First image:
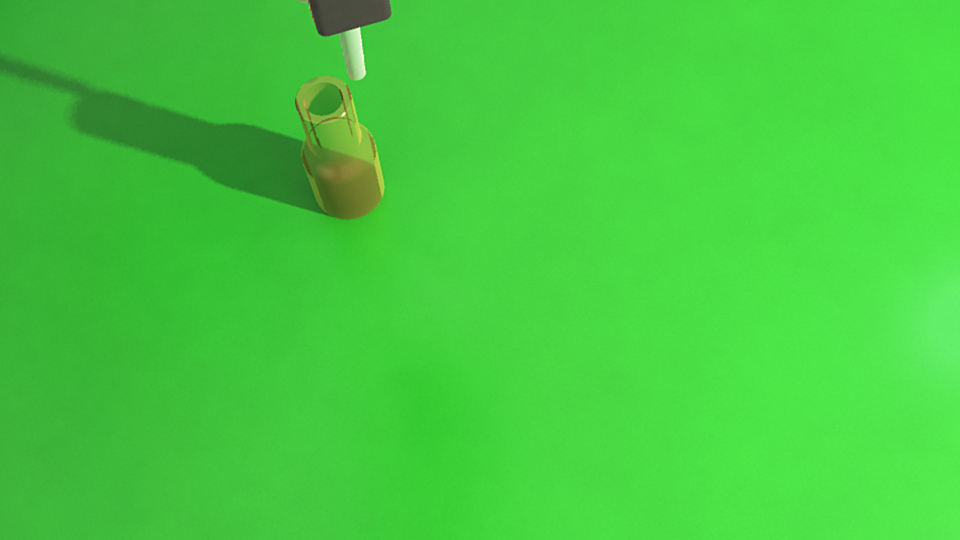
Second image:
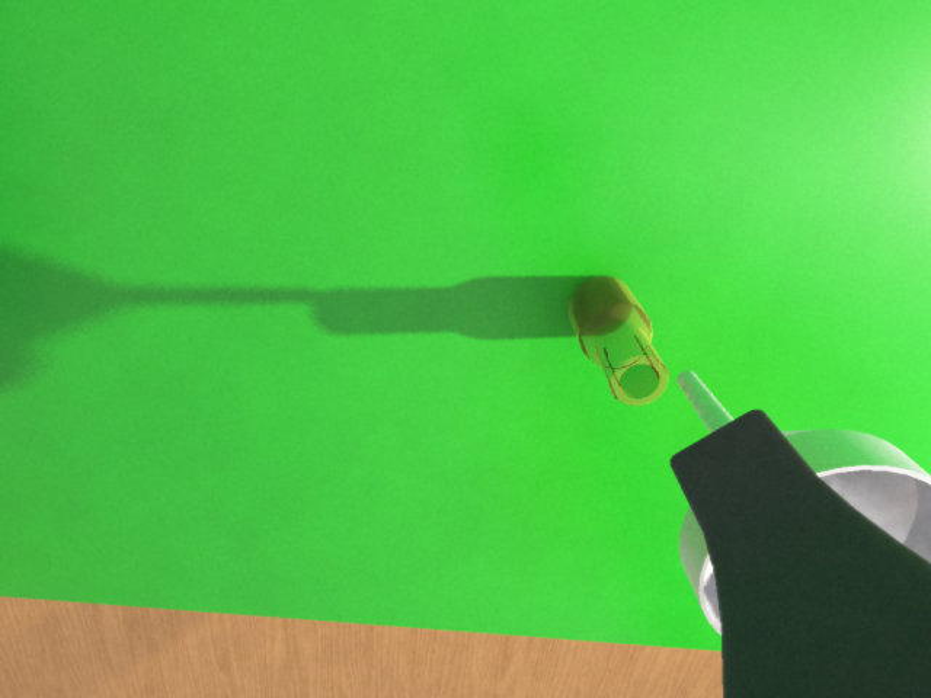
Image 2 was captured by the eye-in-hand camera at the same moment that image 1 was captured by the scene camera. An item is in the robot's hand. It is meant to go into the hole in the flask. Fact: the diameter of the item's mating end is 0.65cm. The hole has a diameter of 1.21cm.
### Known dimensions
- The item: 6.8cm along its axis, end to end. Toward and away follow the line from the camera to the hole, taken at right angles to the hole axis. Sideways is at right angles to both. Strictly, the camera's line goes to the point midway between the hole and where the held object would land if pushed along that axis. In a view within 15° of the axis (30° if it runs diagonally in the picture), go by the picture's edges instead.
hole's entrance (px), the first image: [323, 98]
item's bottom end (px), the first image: [356, 72]
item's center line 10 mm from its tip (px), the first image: [353, 52]
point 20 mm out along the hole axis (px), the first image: [311, 60]
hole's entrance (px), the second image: [639, 381]
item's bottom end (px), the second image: [686, 378]
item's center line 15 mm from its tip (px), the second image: [707, 407]
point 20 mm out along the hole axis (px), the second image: [658, 419]
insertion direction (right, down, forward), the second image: [0.00, -0.45, 0.89]
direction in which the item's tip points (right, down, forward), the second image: [-0.02, -0.43, 0.90]
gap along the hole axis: 9.7 mm
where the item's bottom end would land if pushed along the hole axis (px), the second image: [675, 362]
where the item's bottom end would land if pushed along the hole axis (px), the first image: [360, 91]

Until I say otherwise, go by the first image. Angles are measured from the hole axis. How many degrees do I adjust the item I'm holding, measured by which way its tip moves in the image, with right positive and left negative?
1.6°

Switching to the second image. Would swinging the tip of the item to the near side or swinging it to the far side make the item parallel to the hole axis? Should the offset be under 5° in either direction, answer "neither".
neither
